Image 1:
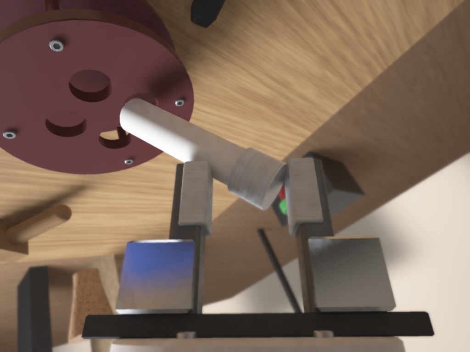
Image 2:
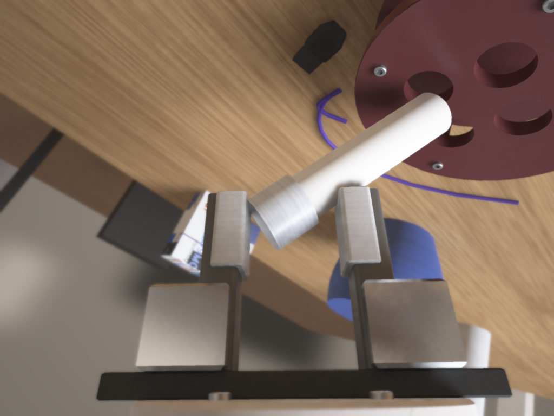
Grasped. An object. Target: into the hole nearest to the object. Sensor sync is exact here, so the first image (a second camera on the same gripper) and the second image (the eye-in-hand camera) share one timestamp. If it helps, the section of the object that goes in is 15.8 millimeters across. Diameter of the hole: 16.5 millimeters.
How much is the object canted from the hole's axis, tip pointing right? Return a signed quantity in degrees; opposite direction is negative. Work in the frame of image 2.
35
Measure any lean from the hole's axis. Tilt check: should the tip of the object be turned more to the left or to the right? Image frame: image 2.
left
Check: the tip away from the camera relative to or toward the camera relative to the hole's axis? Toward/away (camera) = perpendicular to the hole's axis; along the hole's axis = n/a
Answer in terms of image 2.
away
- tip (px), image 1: [132, 114]
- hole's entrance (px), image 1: [141, 106]
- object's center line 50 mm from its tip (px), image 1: [223, 160]
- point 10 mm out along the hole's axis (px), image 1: [145, 121]
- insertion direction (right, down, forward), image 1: [-0.37, -0.80, 0.48]
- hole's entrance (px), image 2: [427, 90]
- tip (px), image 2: [434, 112]
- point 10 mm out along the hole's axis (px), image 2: [422, 110]
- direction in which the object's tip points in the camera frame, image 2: [0.82, -0.54, 0.19]
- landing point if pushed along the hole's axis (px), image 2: [437, 99]
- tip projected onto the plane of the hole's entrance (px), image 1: [129, 104]
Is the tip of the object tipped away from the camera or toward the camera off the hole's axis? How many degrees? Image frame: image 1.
away, 8°
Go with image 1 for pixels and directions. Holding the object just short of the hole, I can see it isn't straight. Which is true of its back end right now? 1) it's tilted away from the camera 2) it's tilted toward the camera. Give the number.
2
